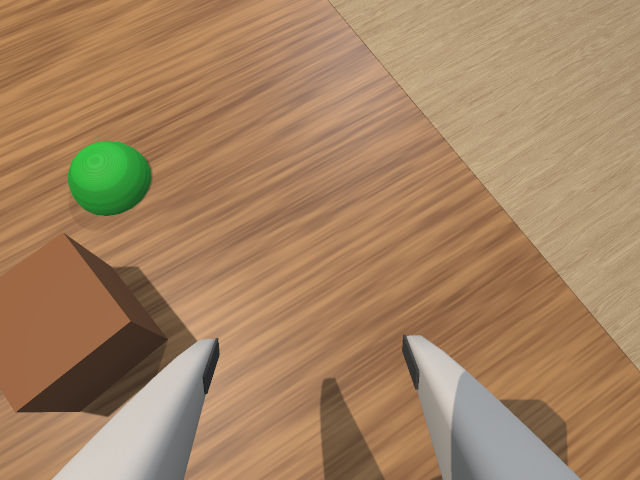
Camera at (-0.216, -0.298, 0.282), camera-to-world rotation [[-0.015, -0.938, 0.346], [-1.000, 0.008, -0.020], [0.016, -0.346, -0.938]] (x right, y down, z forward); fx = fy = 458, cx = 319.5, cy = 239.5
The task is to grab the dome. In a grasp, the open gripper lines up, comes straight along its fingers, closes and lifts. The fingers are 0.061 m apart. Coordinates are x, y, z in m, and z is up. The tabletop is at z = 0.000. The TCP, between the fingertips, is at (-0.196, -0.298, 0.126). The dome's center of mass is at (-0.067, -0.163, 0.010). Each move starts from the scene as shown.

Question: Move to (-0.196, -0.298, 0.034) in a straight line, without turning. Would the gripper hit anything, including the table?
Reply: No

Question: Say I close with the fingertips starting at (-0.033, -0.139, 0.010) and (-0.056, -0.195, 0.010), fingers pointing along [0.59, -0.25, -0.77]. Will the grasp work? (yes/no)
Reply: no
